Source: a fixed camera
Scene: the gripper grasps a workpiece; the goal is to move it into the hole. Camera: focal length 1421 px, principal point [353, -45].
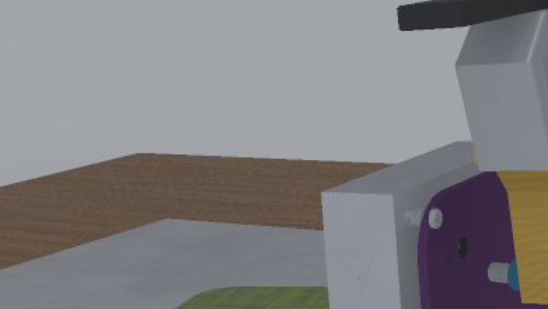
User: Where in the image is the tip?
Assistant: [492, 271]
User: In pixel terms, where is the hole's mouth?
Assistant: [463, 247]
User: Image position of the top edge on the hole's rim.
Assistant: [463, 236]
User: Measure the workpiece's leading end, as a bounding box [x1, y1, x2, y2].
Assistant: [487, 262, 498, 281]
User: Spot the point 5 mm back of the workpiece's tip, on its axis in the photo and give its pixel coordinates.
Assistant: [507, 273]
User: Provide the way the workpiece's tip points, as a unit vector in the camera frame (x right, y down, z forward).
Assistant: [-0.76, 0.06, 0.65]
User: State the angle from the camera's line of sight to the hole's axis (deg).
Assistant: 64
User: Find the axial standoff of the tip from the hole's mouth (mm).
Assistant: 10.2
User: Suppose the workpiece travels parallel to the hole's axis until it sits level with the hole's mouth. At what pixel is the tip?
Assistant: [460, 269]
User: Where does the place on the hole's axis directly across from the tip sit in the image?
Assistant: [495, 249]
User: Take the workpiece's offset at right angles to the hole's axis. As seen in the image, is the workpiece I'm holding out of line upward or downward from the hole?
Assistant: downward
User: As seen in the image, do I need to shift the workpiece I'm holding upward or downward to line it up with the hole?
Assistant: upward
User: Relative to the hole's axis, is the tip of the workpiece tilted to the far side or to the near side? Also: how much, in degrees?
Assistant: 10 degrees to the far side
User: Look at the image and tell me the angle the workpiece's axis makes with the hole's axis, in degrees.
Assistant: 10
